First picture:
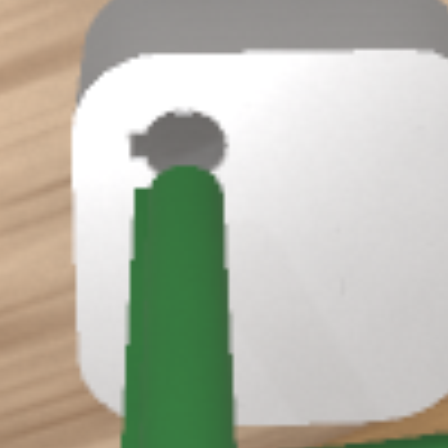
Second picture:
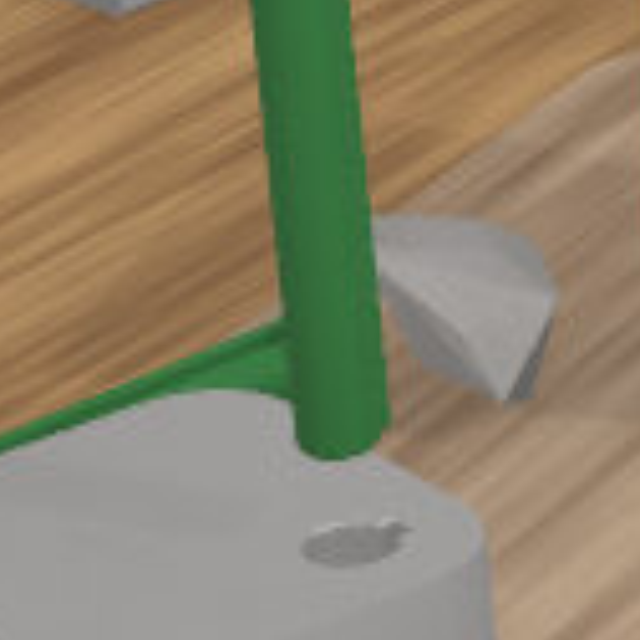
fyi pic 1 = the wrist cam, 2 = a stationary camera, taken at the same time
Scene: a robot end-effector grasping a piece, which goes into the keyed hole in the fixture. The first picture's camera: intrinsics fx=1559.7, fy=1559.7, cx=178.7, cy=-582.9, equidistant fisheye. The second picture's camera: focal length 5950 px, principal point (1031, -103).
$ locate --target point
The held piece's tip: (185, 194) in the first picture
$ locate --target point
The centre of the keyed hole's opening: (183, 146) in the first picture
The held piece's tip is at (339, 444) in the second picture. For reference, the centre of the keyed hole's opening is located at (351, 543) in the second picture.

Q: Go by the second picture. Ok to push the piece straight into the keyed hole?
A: Yes. It's lined up and straight, so slide it straight in.
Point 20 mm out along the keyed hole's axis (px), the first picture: (184, 250)
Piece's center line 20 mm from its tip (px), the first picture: (186, 309)
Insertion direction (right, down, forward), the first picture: [0.00, -0.04, 1.00]
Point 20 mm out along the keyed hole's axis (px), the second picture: (329, 333)
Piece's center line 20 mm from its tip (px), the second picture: (317, 231)
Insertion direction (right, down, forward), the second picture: [0.05, 0.93, 0.35]
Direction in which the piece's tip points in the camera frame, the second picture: [0.05, 0.93, 0.35]
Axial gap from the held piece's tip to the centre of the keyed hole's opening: 9.5 mm
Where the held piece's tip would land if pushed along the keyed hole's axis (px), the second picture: (349, 543)
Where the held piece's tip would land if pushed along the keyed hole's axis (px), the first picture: (185, 148)
